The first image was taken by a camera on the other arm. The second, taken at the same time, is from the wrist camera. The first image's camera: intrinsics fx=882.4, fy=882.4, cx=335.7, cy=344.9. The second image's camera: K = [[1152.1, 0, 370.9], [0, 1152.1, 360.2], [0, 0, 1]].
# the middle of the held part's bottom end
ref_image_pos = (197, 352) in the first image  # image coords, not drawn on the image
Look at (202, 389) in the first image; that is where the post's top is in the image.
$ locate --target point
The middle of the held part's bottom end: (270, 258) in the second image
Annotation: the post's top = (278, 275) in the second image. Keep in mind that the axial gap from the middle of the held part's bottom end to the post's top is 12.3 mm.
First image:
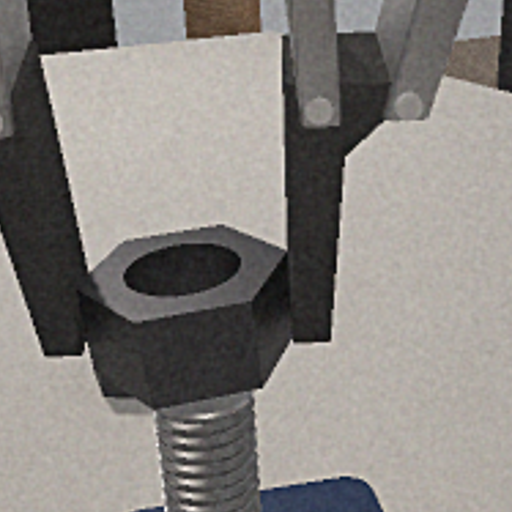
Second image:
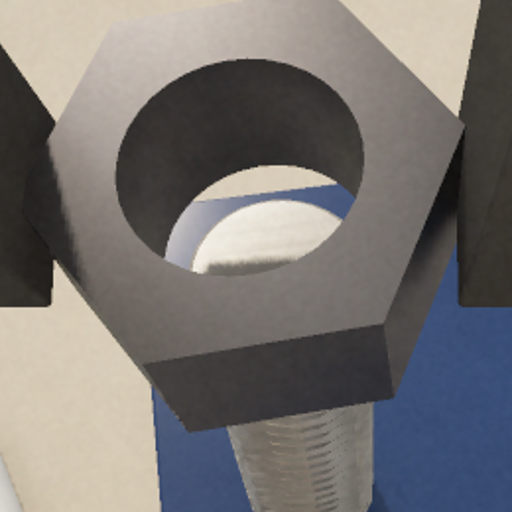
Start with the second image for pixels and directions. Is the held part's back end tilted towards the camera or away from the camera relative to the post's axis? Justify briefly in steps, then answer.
Leading end at (270, 258)
20 mm back along its center line: (239, 165)
If it were straight, that would be at (253, 155)
The difference has a component of 7.8 px towards the camera
At about 8.53 px/mm, that's 7.8 / 8.53 = 0.9 mm
Its back end leans asin(0.9 / 20) = 3° that way, so its leading end points away from the camera
So: Towards

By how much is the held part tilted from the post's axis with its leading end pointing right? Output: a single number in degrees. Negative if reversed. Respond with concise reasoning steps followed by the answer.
Leading end at (270, 258)
20 mm back along its center line: (239, 165)
If it were straight, that would be at (253, 155)
The difference has a component of 15.4 px left
At about 10.31 px/mm, that's 15.4 / 10.31 = 1.5 mm
Its back end leans asin(1.5 / 20) = 4° that way, so its leading end points right
So: 4

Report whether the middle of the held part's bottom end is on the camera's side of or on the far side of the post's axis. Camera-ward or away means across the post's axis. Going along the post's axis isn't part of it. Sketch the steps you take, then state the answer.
The second image: leading end at (270, 258), post at (278, 275)
The first image: leading end at (197, 352), post at (202, 389)
Let g be the gap along the axis, d the offset away from the second image's camera, and s the offset to the right in the second image
s ≈ -0.7 mm
In the second image it looks 2.0 mm out along the axis: 0.49 g + 0.87 d = 2.0
In the first image it looks 8.2 mm out along the axis: 0.86 g + 0.5 d + 0.04 s = 8.2
Solving: g = 12.2 mm, d = -4.6 mm
So: Camera's side

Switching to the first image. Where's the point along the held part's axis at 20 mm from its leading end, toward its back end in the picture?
(182, 270)

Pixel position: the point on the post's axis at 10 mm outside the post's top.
(198, 351)

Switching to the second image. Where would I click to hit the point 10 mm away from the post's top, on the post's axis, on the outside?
(272, 233)

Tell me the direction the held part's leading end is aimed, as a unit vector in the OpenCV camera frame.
[0.07, 0.37, 0.93]

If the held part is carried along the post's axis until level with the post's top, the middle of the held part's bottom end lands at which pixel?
(278, 308)

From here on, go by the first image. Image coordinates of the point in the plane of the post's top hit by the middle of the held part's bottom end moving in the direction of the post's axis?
(202, 400)
